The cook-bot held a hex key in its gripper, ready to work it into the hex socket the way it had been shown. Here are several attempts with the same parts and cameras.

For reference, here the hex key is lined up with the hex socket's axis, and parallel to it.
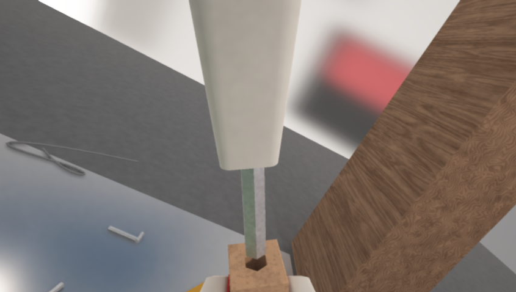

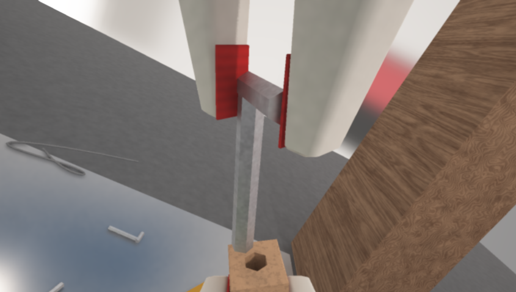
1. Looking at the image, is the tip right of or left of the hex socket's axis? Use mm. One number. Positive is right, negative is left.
-3.6
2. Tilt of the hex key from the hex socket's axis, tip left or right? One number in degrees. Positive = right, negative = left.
-6
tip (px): (242, 246)
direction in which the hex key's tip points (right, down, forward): [-0.07, 0.91, 0.40]

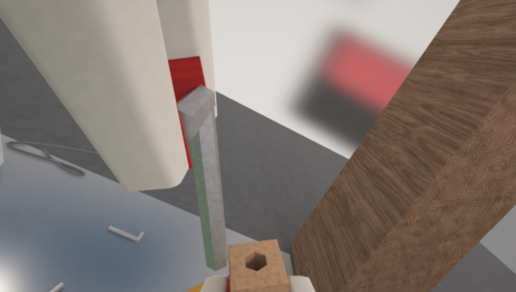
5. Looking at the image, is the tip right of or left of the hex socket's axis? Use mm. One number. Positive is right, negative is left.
-10.5
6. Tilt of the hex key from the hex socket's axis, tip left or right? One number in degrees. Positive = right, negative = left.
0
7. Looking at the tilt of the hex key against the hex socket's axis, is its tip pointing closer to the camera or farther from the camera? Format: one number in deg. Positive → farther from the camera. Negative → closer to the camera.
0
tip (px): (217, 263)
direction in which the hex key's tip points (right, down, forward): [0.03, 0.92, 0.40]

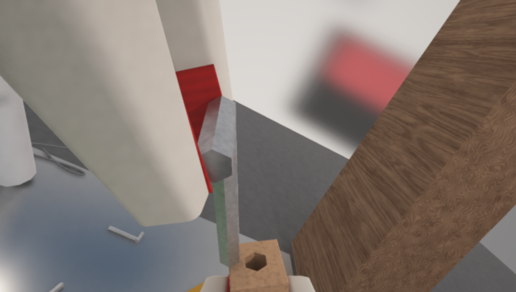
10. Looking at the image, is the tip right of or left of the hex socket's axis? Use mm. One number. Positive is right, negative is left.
-7.2
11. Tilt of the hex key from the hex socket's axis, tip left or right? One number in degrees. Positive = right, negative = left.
-2
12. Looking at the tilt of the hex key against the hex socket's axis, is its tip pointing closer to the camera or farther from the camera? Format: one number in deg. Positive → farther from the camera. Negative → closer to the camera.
10
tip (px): (230, 258)
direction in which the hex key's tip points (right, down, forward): [-0.02, 0.83, 0.55]

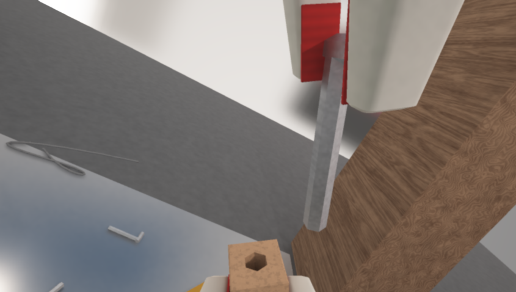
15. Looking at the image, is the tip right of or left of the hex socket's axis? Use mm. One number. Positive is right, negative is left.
15.7
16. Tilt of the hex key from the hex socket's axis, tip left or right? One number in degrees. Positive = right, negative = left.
-4
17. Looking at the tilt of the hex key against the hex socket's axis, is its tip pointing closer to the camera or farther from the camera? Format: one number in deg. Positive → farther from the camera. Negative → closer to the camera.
-2
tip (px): (314, 225)
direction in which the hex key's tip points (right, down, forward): [-0.05, 0.93, 0.37]

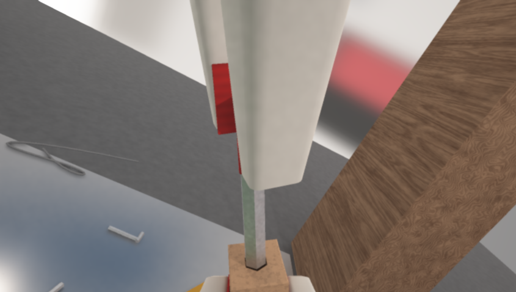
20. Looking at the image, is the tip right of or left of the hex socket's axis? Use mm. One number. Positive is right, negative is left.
-0.1
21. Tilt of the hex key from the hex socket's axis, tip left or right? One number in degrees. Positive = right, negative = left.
0
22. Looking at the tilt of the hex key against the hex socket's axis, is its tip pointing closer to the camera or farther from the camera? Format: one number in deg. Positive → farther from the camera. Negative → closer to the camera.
0
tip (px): (255, 261)
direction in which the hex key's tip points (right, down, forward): [0.02, 0.92, 0.40]

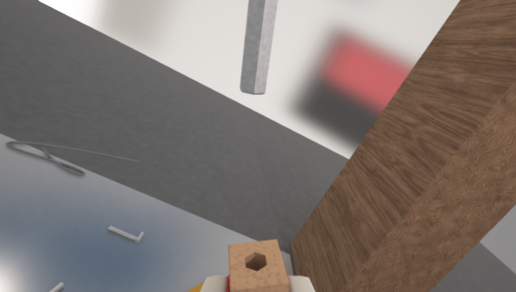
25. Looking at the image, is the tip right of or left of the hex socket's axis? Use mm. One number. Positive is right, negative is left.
0.6
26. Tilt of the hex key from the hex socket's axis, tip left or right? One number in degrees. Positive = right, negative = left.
-9
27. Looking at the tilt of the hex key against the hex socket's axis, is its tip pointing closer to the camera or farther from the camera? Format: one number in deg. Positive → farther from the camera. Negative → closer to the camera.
-1
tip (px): (252, 92)
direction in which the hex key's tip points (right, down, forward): [-0.13, 0.92, 0.38]
